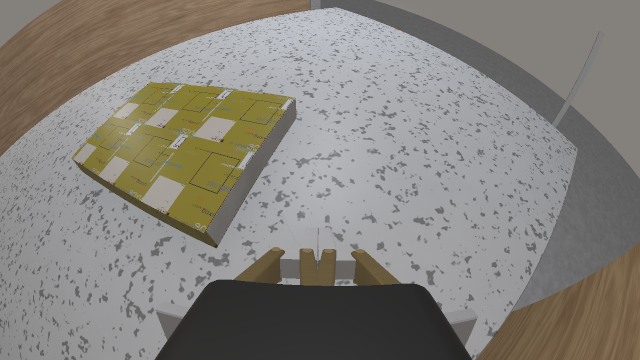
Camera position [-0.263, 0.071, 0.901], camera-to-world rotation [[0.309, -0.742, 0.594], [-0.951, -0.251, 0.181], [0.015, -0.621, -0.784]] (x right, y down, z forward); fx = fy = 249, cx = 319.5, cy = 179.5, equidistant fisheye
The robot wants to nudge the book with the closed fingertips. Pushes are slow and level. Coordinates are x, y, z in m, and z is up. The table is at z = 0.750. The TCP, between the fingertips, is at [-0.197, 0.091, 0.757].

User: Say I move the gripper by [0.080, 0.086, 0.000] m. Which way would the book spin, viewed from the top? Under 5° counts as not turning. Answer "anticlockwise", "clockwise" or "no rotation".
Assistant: anticlockwise
